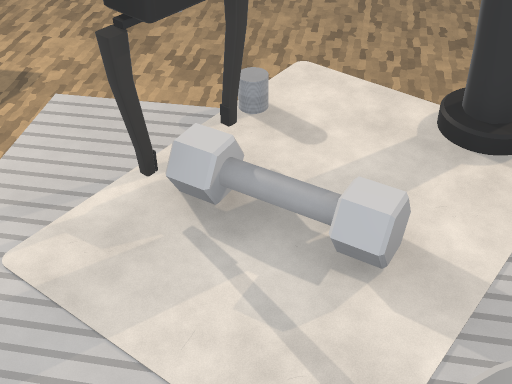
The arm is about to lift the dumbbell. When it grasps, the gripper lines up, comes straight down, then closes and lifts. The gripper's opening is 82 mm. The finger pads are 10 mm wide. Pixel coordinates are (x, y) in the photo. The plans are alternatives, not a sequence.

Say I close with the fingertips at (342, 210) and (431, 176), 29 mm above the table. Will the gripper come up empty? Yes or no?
Yes

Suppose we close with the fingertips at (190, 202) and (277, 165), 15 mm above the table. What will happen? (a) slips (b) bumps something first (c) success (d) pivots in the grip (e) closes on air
d
